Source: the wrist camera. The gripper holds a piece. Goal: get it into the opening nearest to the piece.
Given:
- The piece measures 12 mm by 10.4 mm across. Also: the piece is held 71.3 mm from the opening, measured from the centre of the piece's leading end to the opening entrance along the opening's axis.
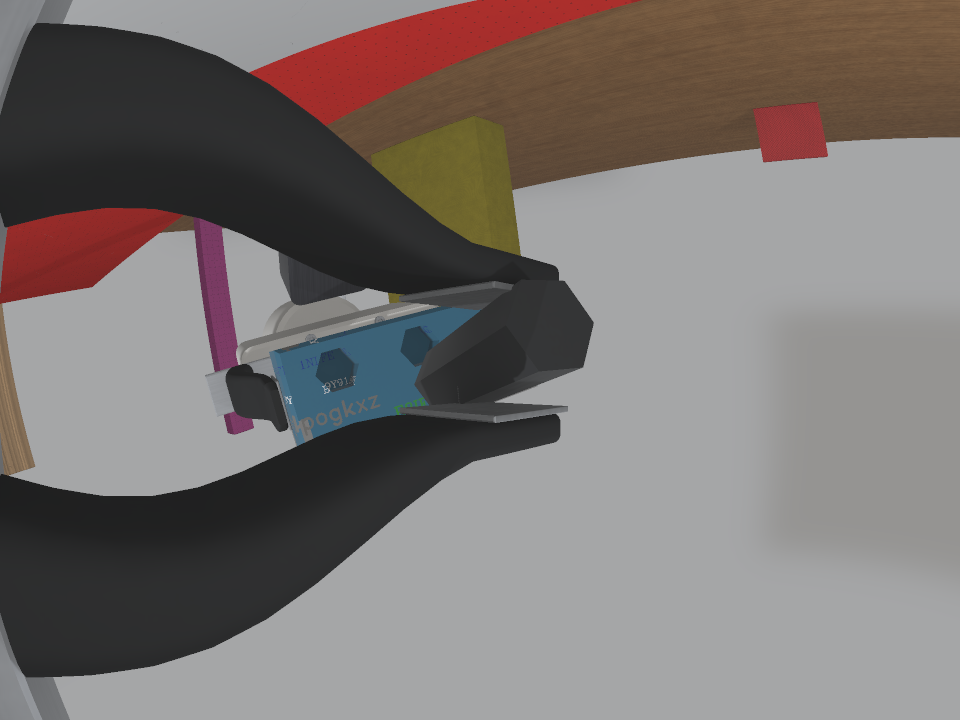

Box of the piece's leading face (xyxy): [415, 350, 479, 414]
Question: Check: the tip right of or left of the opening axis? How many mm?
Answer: Right, 2 mm
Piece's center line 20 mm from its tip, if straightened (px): (516, 385)
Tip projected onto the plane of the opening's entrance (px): (343, 374)
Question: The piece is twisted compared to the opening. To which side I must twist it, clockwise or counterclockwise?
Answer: Counterclockwise
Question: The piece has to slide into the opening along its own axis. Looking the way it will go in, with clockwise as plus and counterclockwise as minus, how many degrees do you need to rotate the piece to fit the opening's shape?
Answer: -12.1°
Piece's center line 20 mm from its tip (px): (505, 350)
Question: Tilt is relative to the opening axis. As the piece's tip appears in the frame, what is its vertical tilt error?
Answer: Tip tilted down
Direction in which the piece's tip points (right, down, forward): [-0.43, 0.24, 0.87]
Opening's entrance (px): (337, 369)
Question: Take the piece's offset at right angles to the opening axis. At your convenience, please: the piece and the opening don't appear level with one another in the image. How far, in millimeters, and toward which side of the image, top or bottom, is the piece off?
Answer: Toward the bottom, 2 mm
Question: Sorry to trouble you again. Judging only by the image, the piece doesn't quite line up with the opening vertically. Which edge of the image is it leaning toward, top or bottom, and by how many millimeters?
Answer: Bottom, 2 mm
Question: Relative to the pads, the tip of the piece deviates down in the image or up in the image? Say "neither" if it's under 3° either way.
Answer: Down
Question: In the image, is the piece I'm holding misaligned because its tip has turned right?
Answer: Yes
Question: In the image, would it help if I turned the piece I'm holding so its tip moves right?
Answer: No
